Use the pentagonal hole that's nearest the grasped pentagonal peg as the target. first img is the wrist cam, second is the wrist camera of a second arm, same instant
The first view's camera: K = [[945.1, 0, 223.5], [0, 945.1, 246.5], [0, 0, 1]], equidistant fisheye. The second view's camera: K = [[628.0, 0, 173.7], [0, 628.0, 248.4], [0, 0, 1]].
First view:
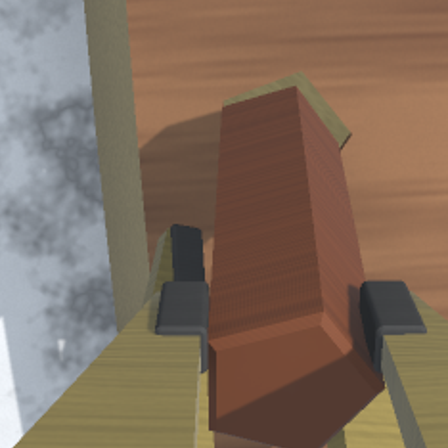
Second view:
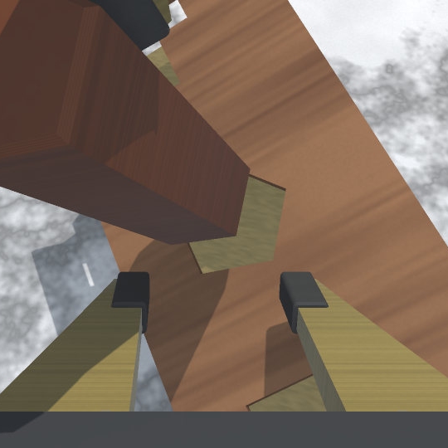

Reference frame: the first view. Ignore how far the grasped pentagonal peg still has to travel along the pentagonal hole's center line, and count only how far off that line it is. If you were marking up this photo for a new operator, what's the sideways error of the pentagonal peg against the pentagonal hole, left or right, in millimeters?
Left, 2.7 mm

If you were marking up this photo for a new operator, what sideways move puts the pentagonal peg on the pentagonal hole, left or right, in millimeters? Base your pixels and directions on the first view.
Right, 2.7 mm

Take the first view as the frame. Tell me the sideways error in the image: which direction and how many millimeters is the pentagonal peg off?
Left, 2.7 mm

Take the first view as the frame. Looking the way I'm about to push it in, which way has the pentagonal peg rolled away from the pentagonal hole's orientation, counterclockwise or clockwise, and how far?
Clockwise, 3.4°.

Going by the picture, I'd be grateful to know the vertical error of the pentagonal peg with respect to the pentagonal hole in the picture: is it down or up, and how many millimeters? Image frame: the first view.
Up, 2.9 mm

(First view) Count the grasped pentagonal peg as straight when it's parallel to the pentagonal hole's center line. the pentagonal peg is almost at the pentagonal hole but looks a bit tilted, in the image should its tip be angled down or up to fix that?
its tip should be angled down.

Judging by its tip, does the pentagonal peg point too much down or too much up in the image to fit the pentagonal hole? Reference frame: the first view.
up

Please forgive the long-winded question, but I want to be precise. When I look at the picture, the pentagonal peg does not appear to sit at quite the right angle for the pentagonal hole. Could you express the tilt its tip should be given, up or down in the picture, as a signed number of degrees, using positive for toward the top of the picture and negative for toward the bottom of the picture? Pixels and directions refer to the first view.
-10.6°
